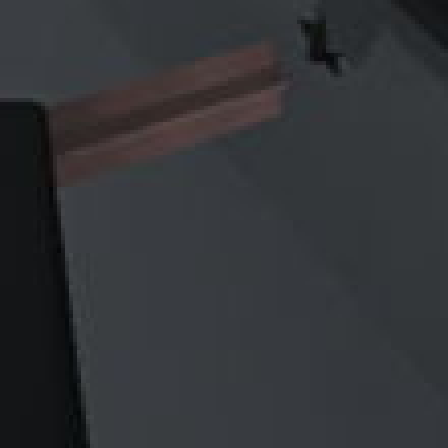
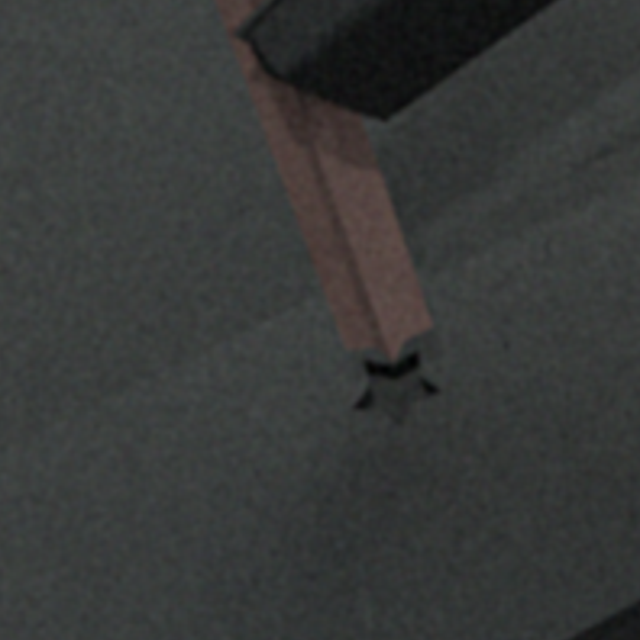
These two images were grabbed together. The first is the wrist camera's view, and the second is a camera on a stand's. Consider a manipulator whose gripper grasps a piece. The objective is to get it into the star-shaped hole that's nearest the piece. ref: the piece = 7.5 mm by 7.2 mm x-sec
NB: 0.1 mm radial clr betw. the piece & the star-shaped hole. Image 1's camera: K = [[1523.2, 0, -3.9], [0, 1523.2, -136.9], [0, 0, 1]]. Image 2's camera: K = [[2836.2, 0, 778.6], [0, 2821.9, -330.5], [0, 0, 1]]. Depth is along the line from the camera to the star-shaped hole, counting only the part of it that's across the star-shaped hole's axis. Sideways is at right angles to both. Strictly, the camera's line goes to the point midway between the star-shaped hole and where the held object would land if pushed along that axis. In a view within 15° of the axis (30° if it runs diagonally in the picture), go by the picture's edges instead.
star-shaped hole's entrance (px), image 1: (323, 43)
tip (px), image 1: (268, 75)
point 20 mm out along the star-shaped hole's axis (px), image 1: (165, 119)
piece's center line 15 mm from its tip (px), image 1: (150, 113)
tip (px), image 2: (388, 329)
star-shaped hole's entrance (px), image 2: (395, 387)
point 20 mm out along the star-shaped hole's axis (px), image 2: (359, 261)
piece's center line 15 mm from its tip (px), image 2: (346, 210)
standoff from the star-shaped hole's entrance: 8.0 mm
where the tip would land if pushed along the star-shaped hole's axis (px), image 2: (402, 378)
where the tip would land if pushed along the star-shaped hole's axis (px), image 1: (329, 46)

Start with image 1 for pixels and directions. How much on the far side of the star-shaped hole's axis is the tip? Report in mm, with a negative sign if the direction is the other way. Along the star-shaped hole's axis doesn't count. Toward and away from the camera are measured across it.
-0.9

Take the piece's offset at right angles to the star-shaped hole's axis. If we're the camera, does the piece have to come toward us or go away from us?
away from us

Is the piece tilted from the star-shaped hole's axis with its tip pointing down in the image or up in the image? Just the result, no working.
down

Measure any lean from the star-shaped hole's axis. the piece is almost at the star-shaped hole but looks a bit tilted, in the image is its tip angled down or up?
its tip is angled down.

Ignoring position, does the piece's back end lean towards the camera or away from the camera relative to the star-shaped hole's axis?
towards

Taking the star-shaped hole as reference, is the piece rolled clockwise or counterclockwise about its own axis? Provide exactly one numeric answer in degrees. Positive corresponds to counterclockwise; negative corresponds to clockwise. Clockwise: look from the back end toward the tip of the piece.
2

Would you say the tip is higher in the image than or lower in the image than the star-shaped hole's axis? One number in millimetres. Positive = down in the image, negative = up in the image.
0.5
